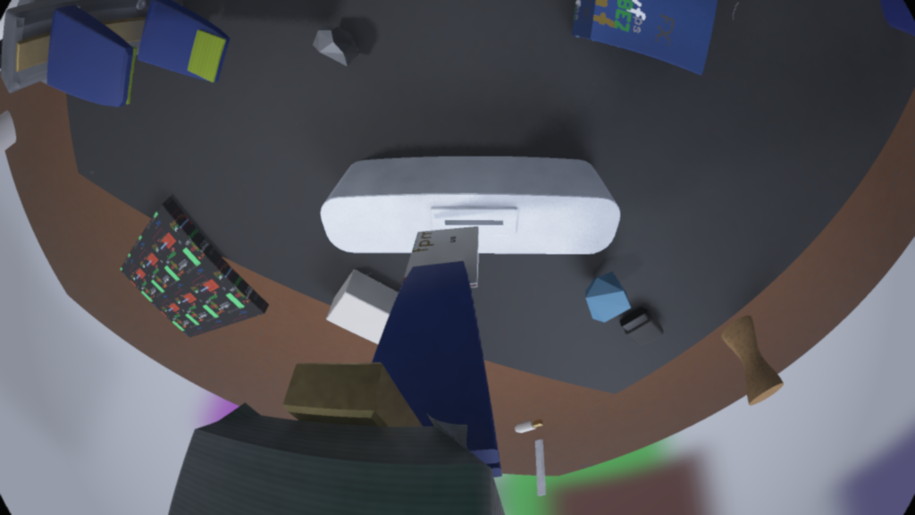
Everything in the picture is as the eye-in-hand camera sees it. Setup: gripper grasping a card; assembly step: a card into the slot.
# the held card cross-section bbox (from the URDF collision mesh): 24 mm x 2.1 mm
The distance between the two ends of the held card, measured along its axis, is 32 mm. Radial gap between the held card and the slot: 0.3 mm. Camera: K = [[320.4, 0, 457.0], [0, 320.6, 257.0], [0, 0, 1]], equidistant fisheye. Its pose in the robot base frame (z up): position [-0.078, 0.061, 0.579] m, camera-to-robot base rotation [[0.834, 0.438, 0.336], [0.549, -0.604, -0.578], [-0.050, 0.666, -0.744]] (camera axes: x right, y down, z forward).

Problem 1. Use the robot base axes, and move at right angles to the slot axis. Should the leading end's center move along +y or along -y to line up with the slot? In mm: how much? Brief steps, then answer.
Move right ≈ 10.2 mm, along [0.86, 0.51, 0.00]
Move farther from the camera ≈ 2.0 mm, along [0.51, -0.86, 0.00]
y: 10.2 × 0.51 + 2.0 × -0.86 = 3.5 mm
Final answer: +y, 3.5 mm
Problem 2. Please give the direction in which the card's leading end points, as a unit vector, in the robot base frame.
[0.05, -0.04, -1.00]
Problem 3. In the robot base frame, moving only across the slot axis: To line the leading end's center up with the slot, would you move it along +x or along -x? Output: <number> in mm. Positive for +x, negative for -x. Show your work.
Move right ≈ 10.2 mm, along [0.86, 0.51, 0.00]
Move farther from the camera ≈ 2.0 mm, along [0.51, -0.86, 0.00]
x: 10.2 × 0.86 + 2.0 × 0.51 = 9.8 mm
Final answer: 9.8
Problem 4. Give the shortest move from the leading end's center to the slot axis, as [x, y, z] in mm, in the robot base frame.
[9.8, 3.5, 0.0]
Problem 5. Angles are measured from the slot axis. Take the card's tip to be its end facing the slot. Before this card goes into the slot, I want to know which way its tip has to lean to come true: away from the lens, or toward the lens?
Toward the lens
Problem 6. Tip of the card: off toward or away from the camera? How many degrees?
Away, 4°
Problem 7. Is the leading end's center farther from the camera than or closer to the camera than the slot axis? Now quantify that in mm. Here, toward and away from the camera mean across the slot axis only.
Closer, 2.0 mm
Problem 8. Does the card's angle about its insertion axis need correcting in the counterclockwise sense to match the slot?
No.
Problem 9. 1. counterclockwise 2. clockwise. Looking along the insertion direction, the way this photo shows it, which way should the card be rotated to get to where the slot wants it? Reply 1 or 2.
2
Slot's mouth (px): (474, 222)
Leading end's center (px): (448, 230)
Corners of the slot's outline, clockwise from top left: (444, 220), (503, 220), (503, 225), (444, 225)
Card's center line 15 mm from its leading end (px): (444, 254)
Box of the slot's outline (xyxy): [444, 220, 503, 225]
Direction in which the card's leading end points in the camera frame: [0.07, -0.62, 0.79]
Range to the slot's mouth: 13.3 cm
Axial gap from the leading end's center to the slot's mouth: 9.4 mm
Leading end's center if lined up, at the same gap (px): (473, 236)
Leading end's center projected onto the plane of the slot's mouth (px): (449, 217)
